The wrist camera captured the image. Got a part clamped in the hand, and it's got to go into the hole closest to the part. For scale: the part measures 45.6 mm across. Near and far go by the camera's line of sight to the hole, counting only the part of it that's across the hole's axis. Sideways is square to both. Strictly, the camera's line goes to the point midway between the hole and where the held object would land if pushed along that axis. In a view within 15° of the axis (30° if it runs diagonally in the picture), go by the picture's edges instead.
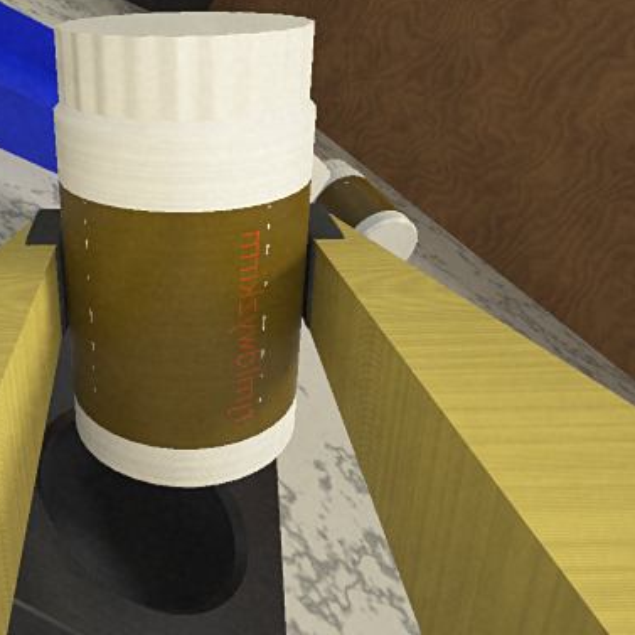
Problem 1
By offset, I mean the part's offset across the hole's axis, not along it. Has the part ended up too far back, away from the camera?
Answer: Yes
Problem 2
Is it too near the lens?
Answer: No
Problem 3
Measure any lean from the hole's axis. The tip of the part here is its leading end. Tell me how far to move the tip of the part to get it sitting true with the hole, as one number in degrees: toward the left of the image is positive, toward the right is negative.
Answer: 29°
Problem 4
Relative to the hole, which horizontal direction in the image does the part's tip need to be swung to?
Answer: Left
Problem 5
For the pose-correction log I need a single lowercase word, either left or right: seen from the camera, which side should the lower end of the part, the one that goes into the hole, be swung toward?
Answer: left
